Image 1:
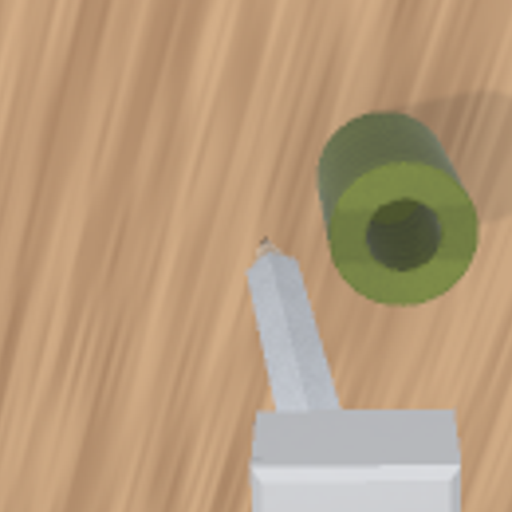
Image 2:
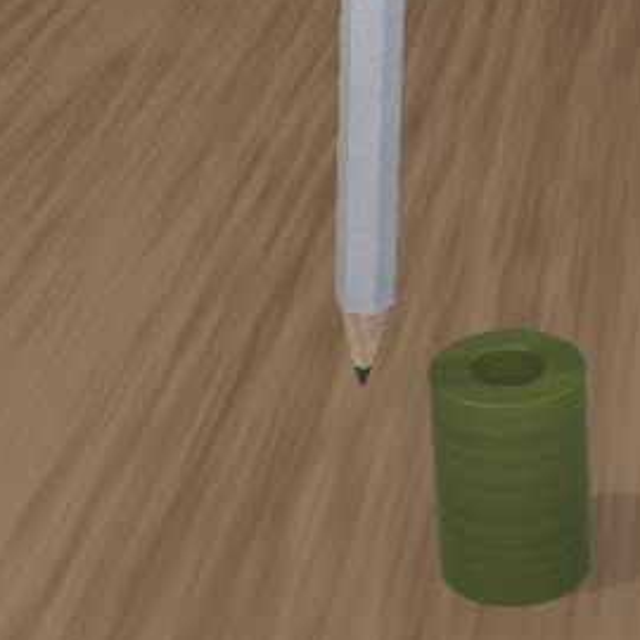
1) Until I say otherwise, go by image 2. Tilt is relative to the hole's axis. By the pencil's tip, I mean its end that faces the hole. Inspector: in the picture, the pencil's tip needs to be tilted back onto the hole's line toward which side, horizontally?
Right
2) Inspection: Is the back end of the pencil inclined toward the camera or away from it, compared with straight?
The back end is inclined 4° toward the camera.
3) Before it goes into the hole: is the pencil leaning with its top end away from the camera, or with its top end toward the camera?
toward
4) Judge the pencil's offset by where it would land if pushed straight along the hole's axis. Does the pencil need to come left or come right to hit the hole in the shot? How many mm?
Right, 21 mm
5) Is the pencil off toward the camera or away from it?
toward
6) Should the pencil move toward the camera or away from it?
away
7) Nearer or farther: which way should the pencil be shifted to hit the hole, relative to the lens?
Farther
